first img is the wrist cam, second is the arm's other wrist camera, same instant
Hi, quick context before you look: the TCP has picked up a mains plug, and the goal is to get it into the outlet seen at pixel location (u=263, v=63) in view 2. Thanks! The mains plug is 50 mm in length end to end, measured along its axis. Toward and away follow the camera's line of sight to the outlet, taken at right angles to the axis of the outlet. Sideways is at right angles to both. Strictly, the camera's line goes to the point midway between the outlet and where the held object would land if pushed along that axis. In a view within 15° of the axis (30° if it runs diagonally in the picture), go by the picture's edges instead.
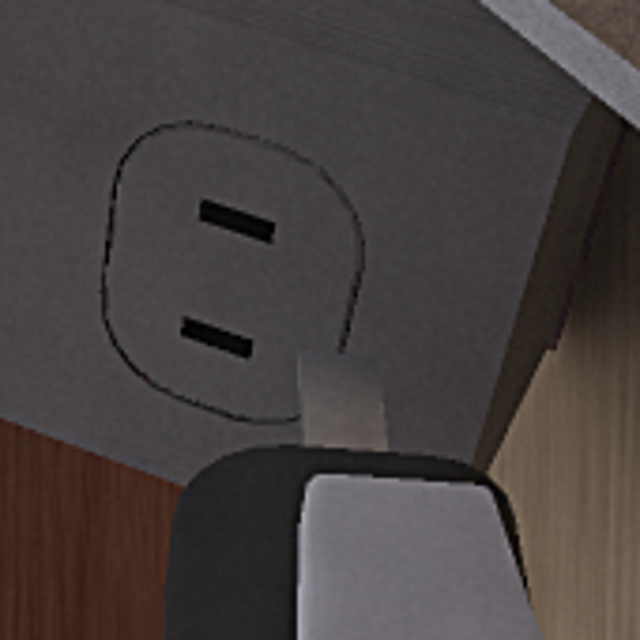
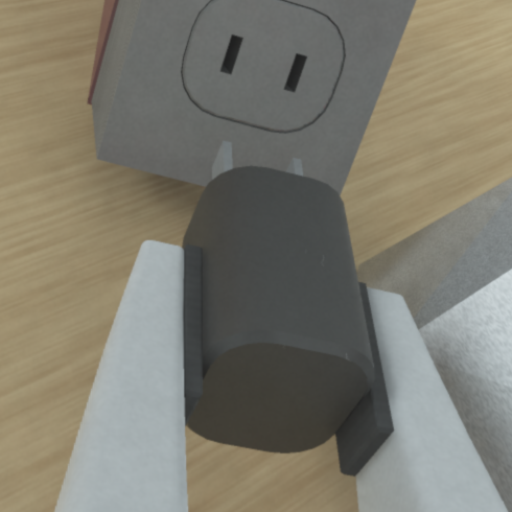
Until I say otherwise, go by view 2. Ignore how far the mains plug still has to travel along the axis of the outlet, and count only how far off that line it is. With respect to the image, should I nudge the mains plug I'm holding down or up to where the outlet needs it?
up

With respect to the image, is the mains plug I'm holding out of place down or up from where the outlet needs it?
down

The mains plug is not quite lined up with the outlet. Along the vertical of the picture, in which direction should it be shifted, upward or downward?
Upward

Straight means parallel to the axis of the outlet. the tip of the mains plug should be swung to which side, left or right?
left

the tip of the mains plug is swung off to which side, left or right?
right

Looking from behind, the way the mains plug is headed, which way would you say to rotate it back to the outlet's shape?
Clockwise.

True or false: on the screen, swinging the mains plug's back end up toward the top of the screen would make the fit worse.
False

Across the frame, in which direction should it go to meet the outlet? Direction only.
right

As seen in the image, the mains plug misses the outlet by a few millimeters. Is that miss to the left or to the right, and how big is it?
To the left, 4 mm
